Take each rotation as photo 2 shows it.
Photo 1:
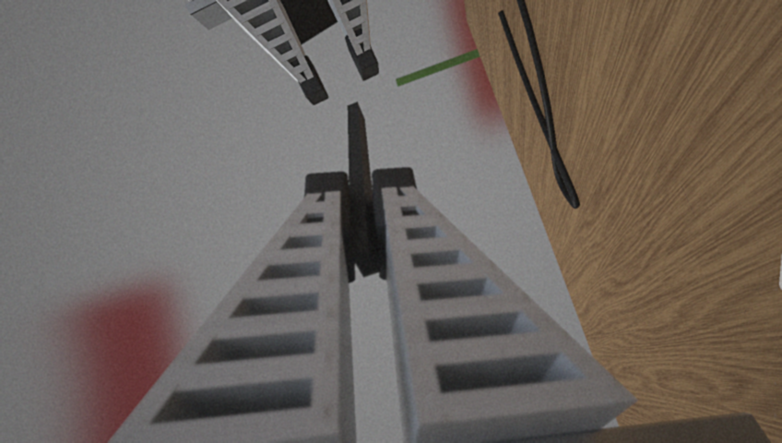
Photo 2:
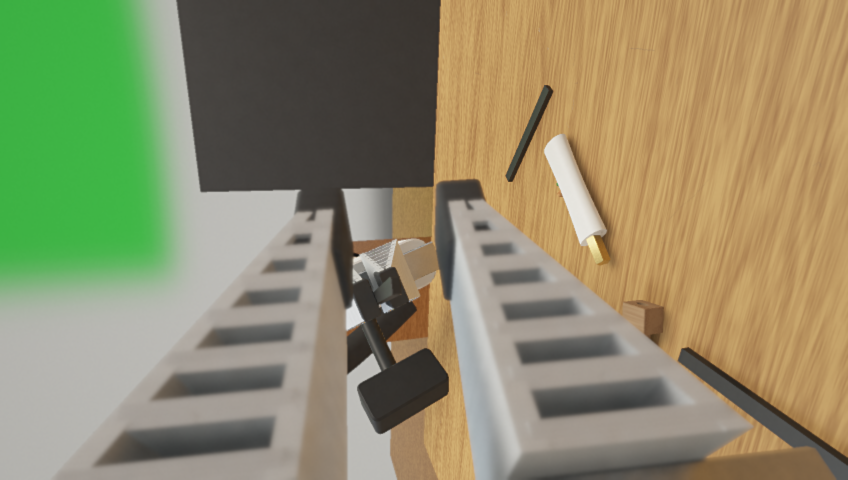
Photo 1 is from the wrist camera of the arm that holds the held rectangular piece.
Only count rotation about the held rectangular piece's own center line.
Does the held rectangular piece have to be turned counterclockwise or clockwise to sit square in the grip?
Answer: counterclockwise
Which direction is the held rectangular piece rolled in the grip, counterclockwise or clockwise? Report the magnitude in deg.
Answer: clockwise, 19°
